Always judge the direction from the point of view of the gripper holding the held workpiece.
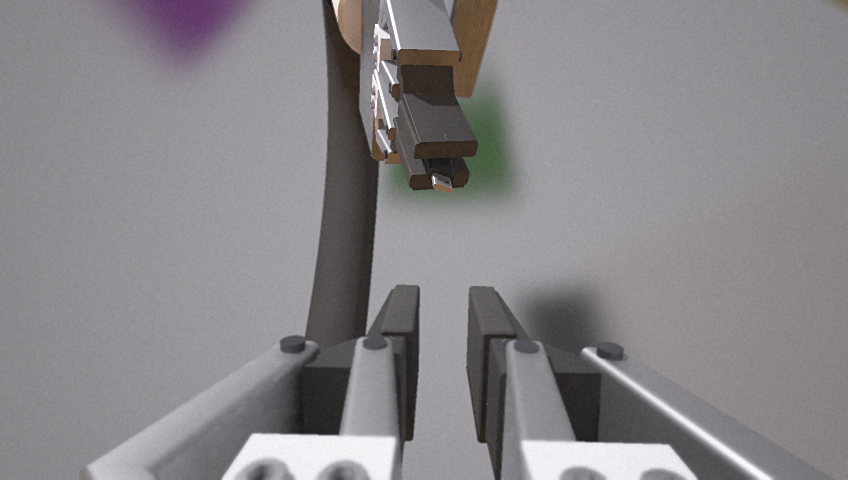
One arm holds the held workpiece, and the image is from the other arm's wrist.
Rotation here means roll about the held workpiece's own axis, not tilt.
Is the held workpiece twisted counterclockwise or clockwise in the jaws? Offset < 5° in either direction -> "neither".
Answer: counterclockwise
